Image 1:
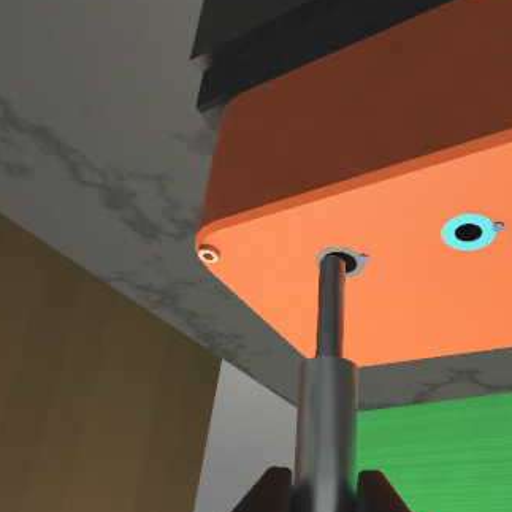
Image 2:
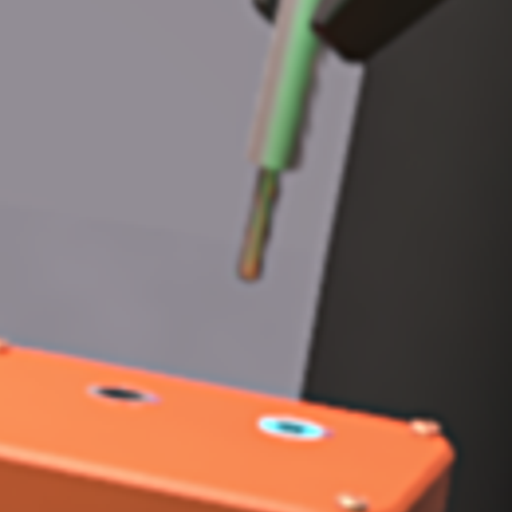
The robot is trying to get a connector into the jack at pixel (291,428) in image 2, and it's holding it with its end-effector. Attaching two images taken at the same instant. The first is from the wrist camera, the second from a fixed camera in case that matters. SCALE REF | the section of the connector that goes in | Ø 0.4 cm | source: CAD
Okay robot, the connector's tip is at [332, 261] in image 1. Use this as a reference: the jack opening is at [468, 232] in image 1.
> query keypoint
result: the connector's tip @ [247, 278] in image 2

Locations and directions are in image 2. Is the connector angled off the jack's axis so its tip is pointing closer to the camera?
No

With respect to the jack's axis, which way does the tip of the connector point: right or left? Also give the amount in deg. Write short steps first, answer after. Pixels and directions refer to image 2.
Tip at [247, 278]
30 mm back along its center line: [291, 83]
If it were straight, that would be at [277, 79]
The difference has a component of 15.0 px right
At about 6.9 px/mm, that's 15.0 / 6.9 = 2.2 mm
Its tail end leans asin(2.2 / 30) = 4° that way, so its tip points left
=> Left, 4°

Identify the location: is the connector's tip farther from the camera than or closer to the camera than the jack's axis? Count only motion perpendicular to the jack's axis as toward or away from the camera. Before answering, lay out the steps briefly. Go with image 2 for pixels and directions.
Image 2: tip at [247, 278], jack at [291, 428]
Image 1: tip at [332, 261], jack at [468, 232]
Let g be the gap along the axis, d the offset away from image 2's camera, and s the offset to the right in image 2
s ≈ -9.6 mm
In image 2 it looks 21.0 mm out along the axis: 0.97 g + 0.23 d = 21.0
In image 1 it looks 3.9 mm out along the axis: 0.78 g - 0.53 d - 0.32 s = 3.9
Solving: g = 16.3 mm, d = 22.5 mm
=> Farther

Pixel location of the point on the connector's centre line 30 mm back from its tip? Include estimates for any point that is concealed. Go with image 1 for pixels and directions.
[326, 448]

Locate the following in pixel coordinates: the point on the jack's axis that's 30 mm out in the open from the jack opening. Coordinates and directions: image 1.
[455, 390]

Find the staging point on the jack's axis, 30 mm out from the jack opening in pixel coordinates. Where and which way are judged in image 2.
[323, 223]

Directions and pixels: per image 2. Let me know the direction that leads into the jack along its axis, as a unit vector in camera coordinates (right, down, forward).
[-0.11, 0.96, 0.27]

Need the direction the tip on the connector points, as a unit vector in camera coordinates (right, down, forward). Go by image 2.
[-0.17, 0.93, 0.33]

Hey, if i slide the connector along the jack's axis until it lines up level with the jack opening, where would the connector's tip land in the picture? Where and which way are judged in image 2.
[231, 384]

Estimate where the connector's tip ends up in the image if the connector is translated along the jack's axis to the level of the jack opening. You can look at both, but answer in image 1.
[345, 172]
